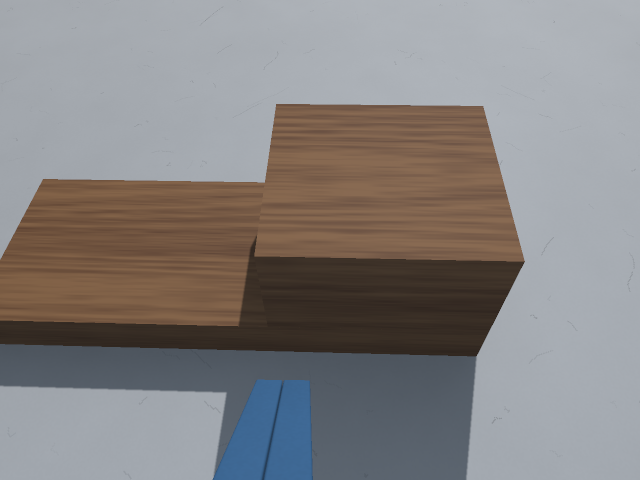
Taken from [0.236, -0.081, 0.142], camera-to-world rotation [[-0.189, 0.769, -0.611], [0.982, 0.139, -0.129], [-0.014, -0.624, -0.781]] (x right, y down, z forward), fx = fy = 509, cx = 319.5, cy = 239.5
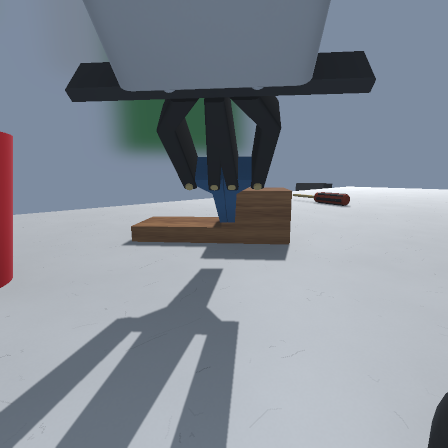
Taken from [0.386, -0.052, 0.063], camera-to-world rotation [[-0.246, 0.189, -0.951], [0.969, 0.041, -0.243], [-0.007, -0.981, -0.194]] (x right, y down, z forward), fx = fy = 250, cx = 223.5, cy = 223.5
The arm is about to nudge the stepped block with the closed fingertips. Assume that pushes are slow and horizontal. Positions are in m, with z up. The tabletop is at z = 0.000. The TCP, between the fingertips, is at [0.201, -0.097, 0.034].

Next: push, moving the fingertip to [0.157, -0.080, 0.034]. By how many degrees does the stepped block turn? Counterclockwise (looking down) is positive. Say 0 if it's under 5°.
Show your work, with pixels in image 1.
The push goes from [283, 419] to [387, 265].
In image 1, it goes mostly up.
The center of mass is at [302, 239]. Projected to the push's height, it's at [300, 206].
The push's line passes right of the center of mass.
Pushing up, right of the center of mass, turns it counterclockwise.
Answer: 11

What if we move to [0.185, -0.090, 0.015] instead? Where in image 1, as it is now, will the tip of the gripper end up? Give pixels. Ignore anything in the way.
[328, 389]
